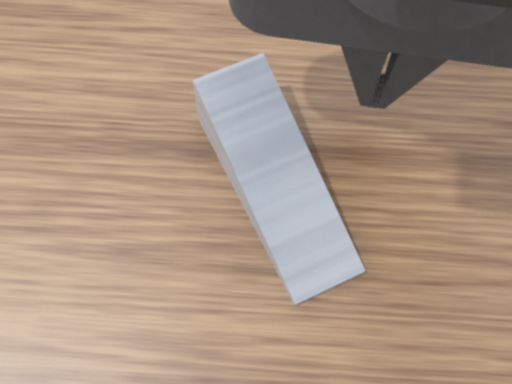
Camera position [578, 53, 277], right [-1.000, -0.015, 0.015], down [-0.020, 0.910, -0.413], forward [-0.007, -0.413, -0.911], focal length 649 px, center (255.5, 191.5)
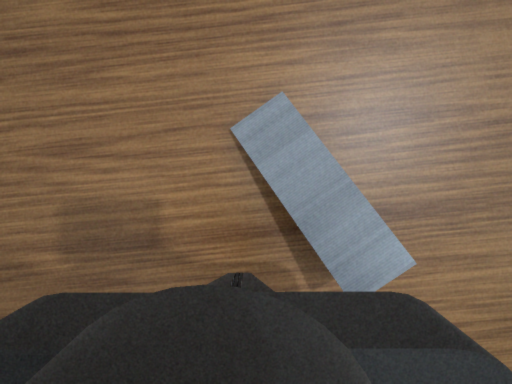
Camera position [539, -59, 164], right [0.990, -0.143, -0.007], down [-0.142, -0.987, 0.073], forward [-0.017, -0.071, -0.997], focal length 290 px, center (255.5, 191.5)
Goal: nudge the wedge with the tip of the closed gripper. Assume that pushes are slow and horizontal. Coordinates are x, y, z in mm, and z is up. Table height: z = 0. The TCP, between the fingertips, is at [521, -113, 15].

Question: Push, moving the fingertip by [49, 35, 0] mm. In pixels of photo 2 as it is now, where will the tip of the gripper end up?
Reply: [324, 198]

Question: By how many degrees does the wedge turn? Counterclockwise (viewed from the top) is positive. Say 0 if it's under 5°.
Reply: -24

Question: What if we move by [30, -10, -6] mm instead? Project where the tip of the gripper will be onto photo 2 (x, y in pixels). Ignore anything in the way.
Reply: [297, 282]

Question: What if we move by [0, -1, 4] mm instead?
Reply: [239, 281]
